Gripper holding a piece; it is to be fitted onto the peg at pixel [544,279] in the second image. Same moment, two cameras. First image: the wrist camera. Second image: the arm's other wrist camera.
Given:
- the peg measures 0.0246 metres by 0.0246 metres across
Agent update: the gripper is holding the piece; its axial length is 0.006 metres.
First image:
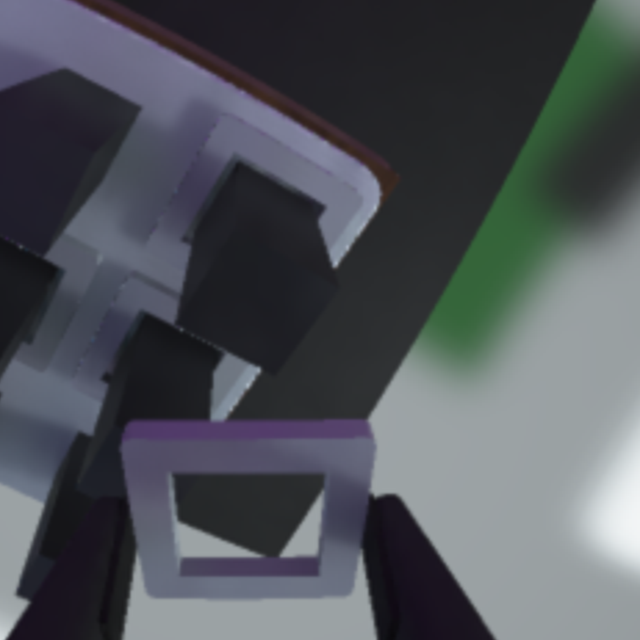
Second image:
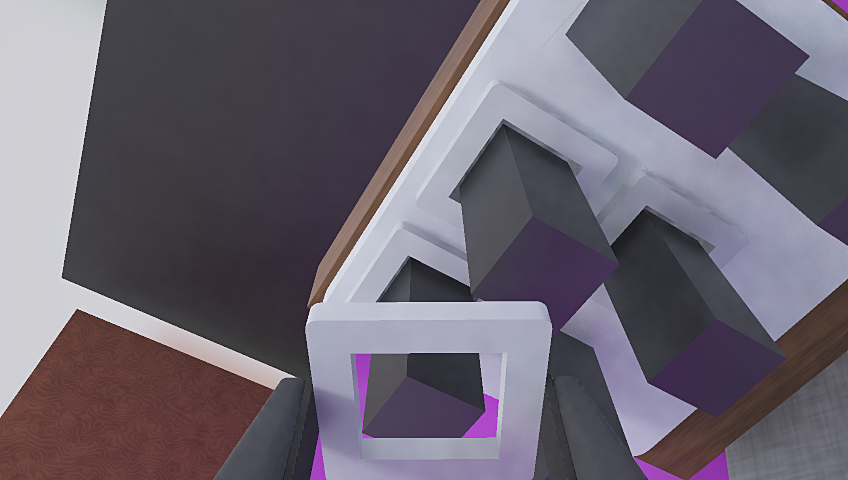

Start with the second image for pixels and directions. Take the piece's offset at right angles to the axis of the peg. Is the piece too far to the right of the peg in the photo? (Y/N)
N
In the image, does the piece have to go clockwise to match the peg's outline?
Yes.
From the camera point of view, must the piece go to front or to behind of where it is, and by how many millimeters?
To front, 7.8 mm
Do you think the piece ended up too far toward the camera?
No
